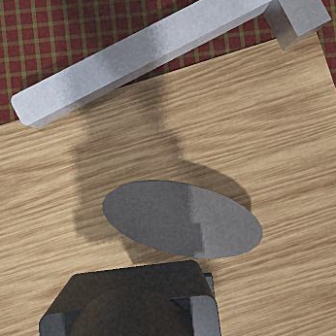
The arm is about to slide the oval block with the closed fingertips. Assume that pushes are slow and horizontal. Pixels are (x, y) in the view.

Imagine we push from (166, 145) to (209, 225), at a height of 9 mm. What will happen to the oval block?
It slides, and turns clockwise by about 20° (seen from above).
